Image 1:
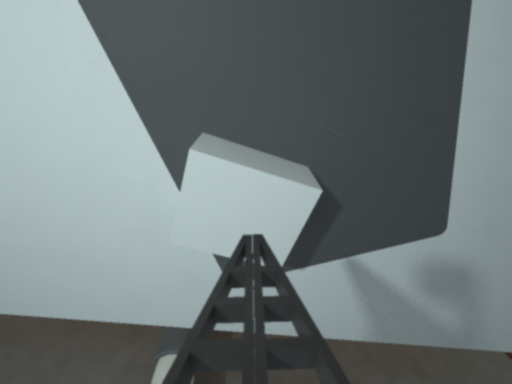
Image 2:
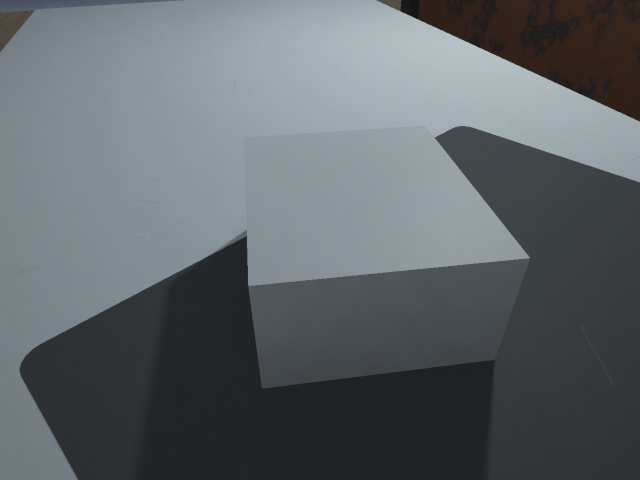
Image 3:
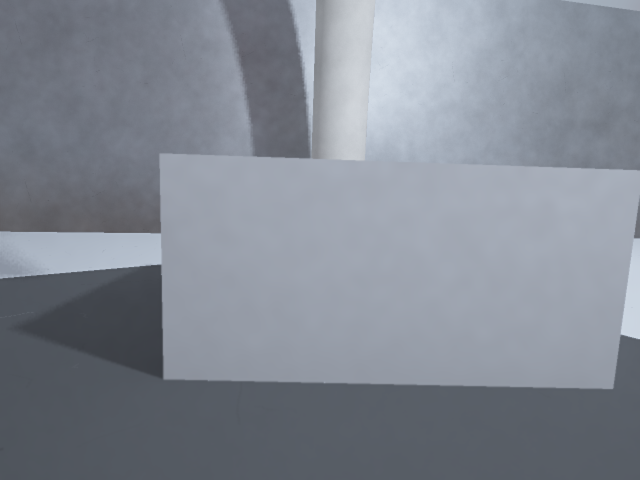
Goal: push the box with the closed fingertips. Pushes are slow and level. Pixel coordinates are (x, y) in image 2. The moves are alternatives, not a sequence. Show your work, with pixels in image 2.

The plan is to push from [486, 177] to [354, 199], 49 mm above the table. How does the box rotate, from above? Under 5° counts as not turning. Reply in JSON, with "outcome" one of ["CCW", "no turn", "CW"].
Center of mass: [356, 236]
Looking along the push, its line passes 9 mm right of the center of mass.
Pushing on the right turns it counterclockwise.
Answer: {"outcome": "CCW"}

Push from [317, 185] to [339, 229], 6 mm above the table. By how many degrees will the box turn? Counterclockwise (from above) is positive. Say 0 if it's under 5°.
Center of mass: [356, 236]
Looking along the push, its line passes 3 mm left of the center of mass.
That leaves almost no lever to turn it.
Answer: 0

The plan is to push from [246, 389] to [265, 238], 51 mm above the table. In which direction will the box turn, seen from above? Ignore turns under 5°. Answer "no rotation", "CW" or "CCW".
Center of mass: [356, 236]
Looking along the push, its line passes 44 mm left of the center of mass.
Pushing on the left turns it clockwise.
Answer: CW
